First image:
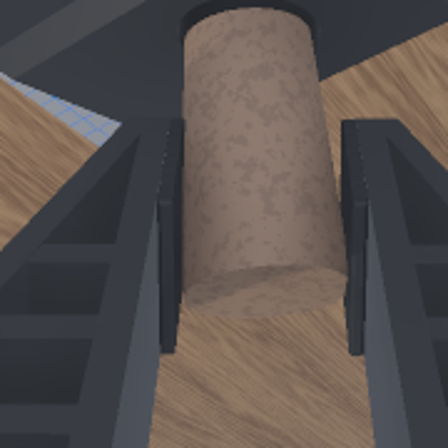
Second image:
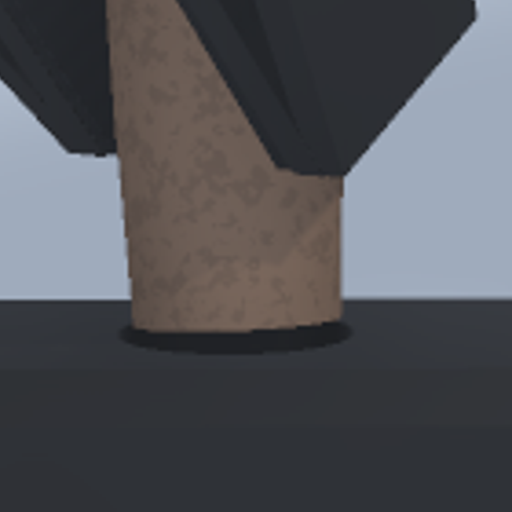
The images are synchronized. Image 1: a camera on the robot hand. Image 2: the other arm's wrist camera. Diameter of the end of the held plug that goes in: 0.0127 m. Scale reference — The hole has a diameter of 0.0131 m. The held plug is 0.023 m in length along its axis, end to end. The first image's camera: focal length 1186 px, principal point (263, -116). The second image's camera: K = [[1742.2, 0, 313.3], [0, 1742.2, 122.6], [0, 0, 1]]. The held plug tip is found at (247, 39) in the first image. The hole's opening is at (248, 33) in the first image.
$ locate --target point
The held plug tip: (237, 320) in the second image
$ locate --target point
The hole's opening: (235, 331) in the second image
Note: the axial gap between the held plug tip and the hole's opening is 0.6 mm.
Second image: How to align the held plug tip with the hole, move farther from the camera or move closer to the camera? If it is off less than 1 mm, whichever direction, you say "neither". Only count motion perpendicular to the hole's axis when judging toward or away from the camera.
neither
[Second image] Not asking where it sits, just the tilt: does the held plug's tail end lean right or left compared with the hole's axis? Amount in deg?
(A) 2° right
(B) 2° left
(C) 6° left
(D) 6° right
B
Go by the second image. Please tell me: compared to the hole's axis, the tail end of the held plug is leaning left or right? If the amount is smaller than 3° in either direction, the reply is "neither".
neither
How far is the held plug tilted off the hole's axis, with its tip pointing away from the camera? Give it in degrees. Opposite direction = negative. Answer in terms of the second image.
-5
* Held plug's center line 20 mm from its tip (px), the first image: (265, 257)
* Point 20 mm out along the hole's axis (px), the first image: (245, 248)
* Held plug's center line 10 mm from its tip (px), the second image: (230, 139)
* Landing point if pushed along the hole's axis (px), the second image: (237, 332)
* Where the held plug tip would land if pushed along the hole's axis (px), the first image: (247, 33)
